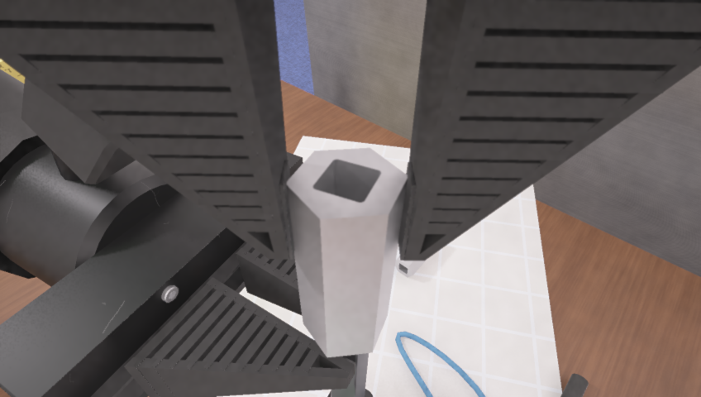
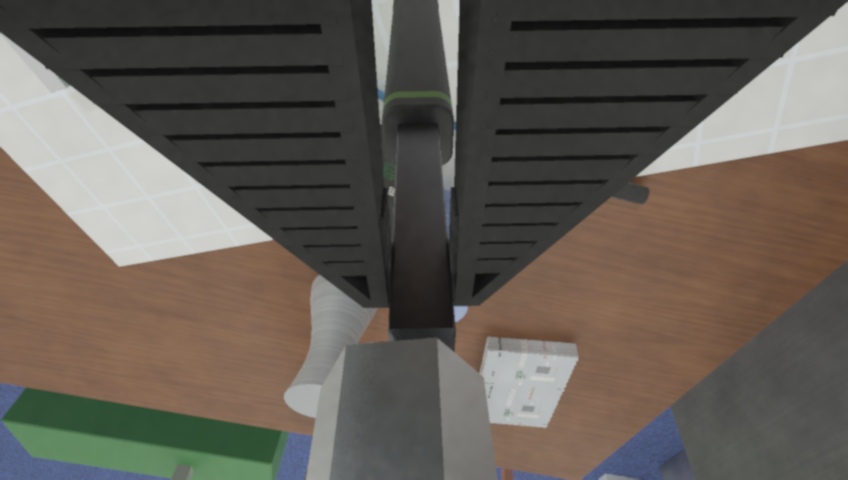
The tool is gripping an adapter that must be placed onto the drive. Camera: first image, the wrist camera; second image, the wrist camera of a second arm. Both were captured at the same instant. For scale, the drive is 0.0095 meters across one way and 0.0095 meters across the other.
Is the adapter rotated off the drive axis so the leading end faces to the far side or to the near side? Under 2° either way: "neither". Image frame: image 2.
neither

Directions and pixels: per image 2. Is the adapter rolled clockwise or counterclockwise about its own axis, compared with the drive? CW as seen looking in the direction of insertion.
Counterclockwise

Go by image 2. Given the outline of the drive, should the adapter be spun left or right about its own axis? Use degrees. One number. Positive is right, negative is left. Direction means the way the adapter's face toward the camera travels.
+5

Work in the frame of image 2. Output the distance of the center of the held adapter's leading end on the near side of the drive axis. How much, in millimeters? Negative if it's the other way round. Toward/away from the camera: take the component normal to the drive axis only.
0

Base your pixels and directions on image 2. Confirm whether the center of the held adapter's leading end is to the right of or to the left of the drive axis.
Left

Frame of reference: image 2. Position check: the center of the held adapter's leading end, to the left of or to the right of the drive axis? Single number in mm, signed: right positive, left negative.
-3

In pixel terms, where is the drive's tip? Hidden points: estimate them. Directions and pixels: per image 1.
[350, 319]

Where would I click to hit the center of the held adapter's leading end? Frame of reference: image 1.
[345, 320]

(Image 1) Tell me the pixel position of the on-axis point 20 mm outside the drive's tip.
[351, 275]

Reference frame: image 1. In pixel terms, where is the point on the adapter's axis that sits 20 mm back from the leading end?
[346, 273]

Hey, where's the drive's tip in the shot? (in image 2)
[422, 354]

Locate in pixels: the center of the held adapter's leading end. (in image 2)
[401, 381]

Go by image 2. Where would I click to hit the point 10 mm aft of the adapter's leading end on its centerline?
[400, 455]

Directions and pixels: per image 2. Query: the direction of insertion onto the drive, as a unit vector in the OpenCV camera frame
[-0.02, -0.67, 0.74]

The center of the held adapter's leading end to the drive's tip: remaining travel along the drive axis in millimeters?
4 mm

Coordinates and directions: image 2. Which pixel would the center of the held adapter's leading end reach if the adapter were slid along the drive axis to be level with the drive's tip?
[402, 355]

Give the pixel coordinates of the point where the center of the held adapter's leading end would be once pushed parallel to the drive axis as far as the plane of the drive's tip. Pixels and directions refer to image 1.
[345, 328]
